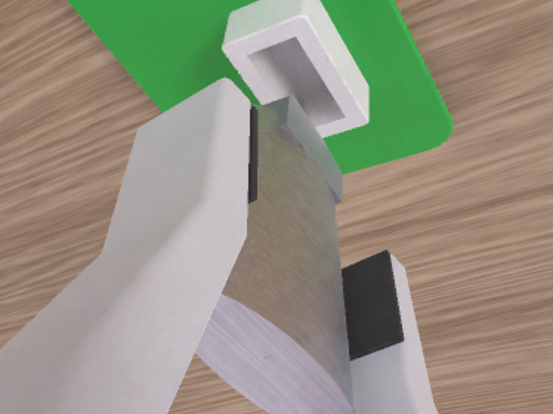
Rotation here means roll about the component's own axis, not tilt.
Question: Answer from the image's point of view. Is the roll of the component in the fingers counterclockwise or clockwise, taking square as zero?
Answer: Clockwise

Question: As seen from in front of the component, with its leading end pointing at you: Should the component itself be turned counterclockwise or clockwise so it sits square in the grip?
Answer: Clockwise

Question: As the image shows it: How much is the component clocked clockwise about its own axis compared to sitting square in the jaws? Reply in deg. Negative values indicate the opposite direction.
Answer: 6.7
